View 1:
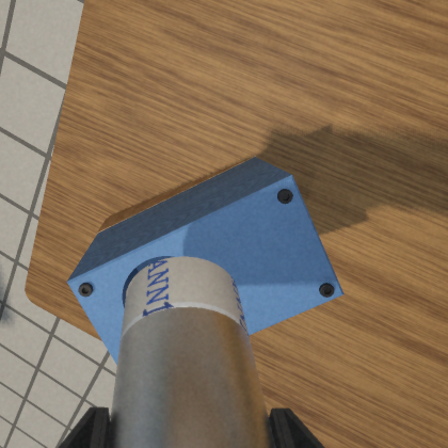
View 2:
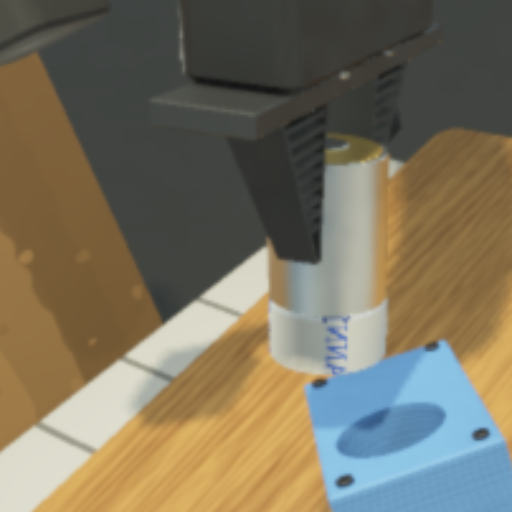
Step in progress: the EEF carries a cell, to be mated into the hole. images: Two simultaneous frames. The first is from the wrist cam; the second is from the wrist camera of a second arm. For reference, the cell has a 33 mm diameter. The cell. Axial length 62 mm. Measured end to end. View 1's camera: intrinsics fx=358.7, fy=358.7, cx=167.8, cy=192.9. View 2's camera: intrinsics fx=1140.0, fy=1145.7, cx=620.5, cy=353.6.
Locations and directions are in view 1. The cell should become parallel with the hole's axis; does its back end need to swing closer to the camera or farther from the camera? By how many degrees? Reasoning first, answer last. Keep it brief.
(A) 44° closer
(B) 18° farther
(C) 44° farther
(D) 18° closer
Tip at (182, 299)
30 mm back along its center line: (187, 401)
If it were straight, that would be at (185, 369)
The difference has a component of 36.6 px farther from the camera
At about 3.99 px/mm, that's 36.6 / 3.99 = 9.2 mm
Its back end leans asin(9.2 / 30) = 18° that way, so its tip points closer to the camera
Answer: D
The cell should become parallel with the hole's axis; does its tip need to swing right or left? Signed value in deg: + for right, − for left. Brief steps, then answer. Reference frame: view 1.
Tip at (182, 299)
30 mm back along its center line: (187, 401)
If it were straight, that would be at (185, 369)
The difference has a component of 2.3 px right
At about 4.61 px/mm, that's 2.3 / 4.61 = 0.5 mm
Its back end leans asin(0.5 / 30) = 1° that way, so its tip points left
Answer: 1
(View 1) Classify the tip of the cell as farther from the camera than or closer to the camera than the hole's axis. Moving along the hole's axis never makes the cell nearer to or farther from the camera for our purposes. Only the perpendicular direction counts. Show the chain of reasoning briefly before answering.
View 1: tip at (182, 299), hole at (166, 298)
View 2: tip at (328, 350), hole at (391, 429)
Let g be the gap along the axis, d the offset away from view 1's camera, and s the offset to the right in view 1
s ≈ 5.0 mm
In view 1 it looks 0.2 mm out along the axis: 0.48 g + 0.88 d - 0.03 s = 0.2
In view 2 it looks 27.7 mm out along the axis: 0.92 g - 0.17 d + 0.36 s = 27.7
Solving: g = 25.6 mm, d = -13.6 mm
Answer: Closer
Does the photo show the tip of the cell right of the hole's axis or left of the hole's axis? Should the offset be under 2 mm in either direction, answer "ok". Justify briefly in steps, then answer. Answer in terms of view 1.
Tip at (182, 299), hole at (166, 298)
Gap along the axis ≈ 25.7 mm
Pushed straight in, it lands at (180, 264)
Its miss has a component of 13.5 px right
Scale that way ≈ 2.71 px/mm
Offset = 13.5 / 2.71 = 5.0 mm
Answer: Right
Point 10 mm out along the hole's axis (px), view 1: (166, 312)
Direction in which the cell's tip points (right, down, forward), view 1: [-0.01, -0.50, 0.87]
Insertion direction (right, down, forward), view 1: [0.01, -0.21, 0.98]
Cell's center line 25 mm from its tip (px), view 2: (328, 271)
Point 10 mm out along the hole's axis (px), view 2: (381, 399)
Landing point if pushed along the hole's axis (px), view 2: (354, 427)
